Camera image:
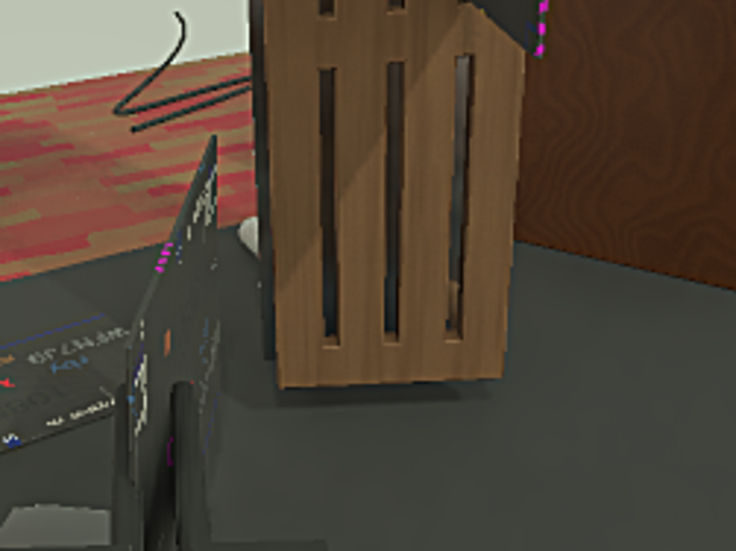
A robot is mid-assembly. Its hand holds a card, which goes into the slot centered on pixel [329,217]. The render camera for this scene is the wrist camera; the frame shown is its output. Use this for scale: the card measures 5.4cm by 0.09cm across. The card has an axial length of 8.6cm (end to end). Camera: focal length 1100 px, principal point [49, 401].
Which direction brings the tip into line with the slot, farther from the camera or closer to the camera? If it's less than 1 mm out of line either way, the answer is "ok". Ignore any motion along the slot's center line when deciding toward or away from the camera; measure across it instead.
closer
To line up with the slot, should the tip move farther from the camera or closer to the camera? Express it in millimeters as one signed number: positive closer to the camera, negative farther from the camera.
3.6
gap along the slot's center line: 16.0 mm
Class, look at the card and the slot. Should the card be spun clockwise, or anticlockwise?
anticlockwise
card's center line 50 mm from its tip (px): [179, 405]
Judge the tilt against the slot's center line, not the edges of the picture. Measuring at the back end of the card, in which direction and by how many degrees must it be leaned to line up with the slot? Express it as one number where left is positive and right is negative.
-5.3°
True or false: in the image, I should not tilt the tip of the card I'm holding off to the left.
False
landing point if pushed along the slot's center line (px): [217, 246]
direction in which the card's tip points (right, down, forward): [0.24, -0.48, 0.85]
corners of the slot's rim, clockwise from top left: [319, 71], [335, 69], [338, 346], [323, 347]
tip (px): [215, 277]
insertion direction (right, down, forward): [0.15, -0.48, 0.87]
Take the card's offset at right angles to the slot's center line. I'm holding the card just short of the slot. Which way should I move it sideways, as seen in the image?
Right.
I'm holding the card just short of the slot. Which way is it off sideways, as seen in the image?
Left.
